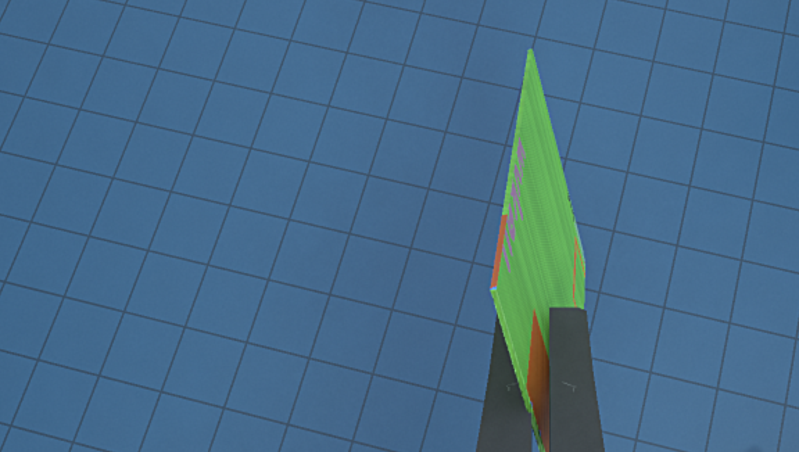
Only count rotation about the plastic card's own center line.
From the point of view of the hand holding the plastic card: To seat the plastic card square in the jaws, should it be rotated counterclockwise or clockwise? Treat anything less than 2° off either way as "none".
clockwise
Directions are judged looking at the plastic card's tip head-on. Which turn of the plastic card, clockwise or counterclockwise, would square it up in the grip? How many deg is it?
counterclockwise, 13°
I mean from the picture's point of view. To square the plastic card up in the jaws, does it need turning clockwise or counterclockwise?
clockwise
